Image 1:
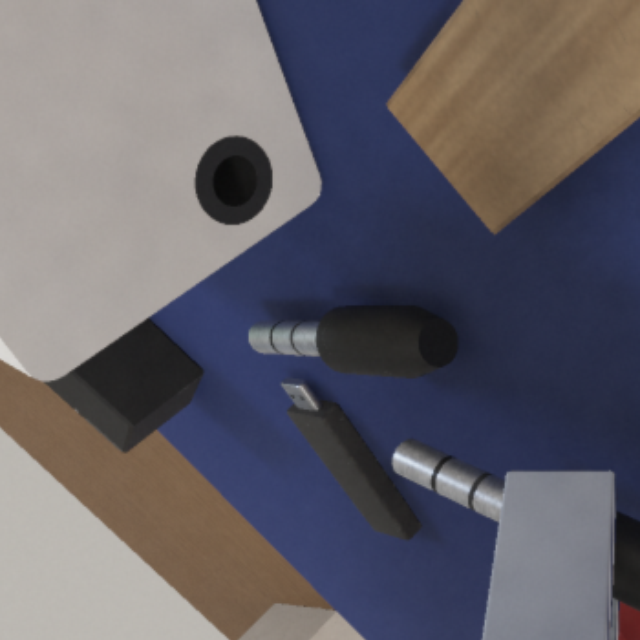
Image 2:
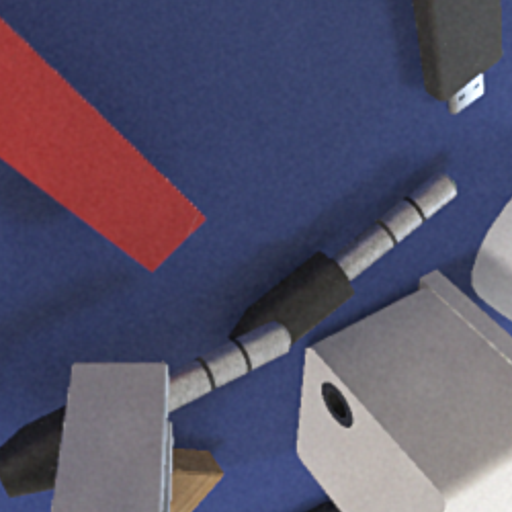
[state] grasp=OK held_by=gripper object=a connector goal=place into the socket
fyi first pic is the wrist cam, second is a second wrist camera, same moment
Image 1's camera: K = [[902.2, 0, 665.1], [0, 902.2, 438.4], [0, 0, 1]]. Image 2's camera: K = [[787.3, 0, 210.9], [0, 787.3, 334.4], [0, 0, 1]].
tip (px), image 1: (402, 454)
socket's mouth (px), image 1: (235, 181)
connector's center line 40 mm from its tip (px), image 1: (605, 549)
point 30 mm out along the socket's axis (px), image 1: (396, 243)
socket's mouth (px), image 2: (336, 404)
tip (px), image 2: (283, 334)
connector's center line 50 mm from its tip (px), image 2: (32, 460)
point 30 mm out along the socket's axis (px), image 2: (229, 464)
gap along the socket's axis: 19.7 mm
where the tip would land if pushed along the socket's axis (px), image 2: (368, 291)
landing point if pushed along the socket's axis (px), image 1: (316, 411)
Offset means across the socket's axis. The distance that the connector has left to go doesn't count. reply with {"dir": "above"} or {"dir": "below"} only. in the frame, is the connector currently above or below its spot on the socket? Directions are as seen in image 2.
{"dir": "above"}
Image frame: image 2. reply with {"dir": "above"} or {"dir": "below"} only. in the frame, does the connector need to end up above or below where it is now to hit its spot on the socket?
{"dir": "below"}
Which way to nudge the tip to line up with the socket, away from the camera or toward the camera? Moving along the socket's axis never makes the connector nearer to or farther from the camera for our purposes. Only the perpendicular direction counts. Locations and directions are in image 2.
away
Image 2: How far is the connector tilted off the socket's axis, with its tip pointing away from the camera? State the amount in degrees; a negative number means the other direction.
-1
